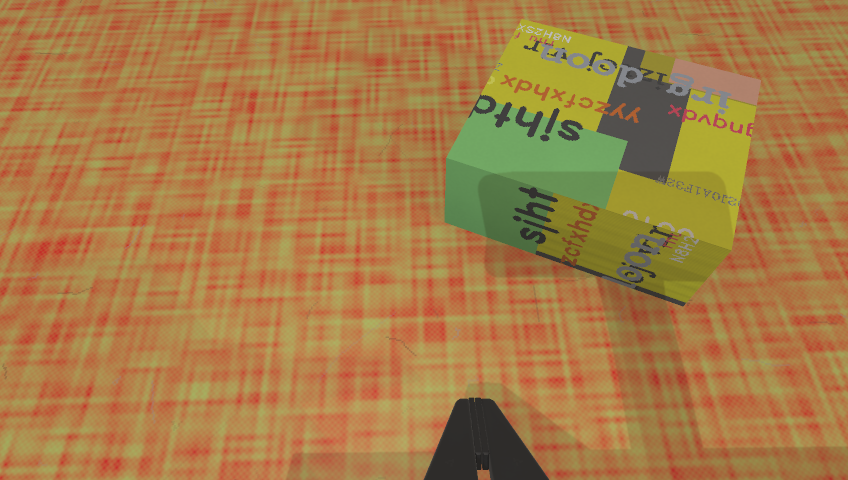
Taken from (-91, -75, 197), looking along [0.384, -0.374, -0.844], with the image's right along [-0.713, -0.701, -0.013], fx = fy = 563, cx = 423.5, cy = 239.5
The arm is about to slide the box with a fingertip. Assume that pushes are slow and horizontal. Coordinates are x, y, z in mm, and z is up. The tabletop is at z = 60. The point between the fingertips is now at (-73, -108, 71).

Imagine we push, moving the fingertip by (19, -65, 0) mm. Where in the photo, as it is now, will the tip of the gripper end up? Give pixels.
(579, 191)

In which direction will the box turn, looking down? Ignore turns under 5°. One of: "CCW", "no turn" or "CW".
no turn
